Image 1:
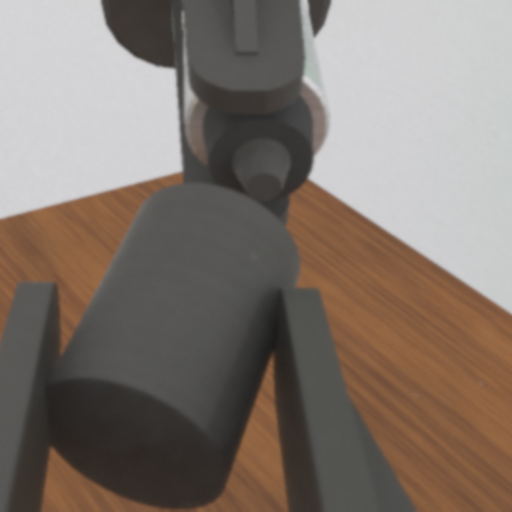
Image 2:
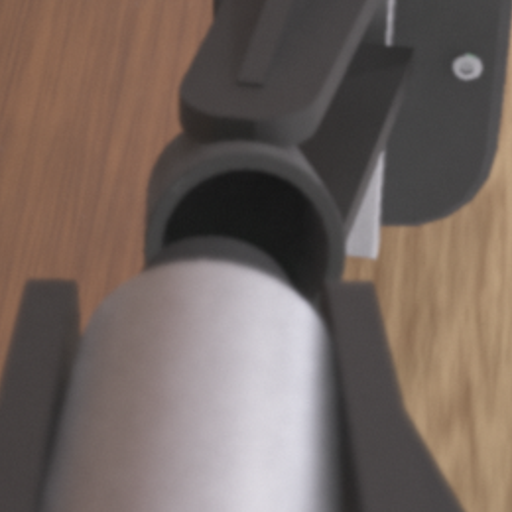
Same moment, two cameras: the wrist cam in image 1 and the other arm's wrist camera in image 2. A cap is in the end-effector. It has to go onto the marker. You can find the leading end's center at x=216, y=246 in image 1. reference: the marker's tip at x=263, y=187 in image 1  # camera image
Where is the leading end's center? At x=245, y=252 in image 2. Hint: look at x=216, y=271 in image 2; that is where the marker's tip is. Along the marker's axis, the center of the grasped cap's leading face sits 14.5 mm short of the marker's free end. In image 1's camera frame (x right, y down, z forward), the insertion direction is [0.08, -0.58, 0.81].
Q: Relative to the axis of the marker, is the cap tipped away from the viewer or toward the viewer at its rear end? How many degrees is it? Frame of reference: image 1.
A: 3° away
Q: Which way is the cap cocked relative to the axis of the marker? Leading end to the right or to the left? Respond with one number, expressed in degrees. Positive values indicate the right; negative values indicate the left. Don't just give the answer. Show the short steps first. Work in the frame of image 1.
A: Leading end at x=216, y=246
20 mm back along its center line: x=160, y=373
If it were straight, that would be at x=222, y=371
The difference has a component of 62.6 px to the left
At about 9.39 px/mm, that's 62.6 / 9.39 = 6.7 mm
Its rear end leans asin(6.7 / 20) = 20° that way, so its leading end points to the right
Answer: 20
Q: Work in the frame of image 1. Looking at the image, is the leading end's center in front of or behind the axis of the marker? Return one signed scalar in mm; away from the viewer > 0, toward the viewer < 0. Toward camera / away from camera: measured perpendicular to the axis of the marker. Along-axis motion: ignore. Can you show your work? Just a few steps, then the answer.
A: Image 1: leading end at x=216, y=246, marker at x=263, y=187
Image 2: leading end at x=245, y=252, marker at x=216, y=271
Let g be the gap along the axis, d the offset away from image 1's camera, and s the offset to the right in image 1
s ≈ -6.5 mm
In image 1 it looks 6.6 mm out along the axis: 0.62 g + 0.79 d + 0.03 s = 6.6
In image 2 it looks 2.6 mm across the axis (right is positive): -1.0 d + 0.03 s = 2.6
Solving: g = 14.5 mm, d = -2.8 mm
Answer: -2.8
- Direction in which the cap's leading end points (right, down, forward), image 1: [0.39, -0.62, 0.68]
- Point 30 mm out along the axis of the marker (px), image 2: x=232, y=124
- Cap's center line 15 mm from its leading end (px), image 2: x=236, y=222
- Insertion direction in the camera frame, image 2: [-0.09, 0.42, -0.90]
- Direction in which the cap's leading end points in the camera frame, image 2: [0.00, 0.11, -0.99]
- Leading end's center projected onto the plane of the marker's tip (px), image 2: x=238, y=335
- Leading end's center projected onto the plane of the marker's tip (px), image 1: x=213, y=174
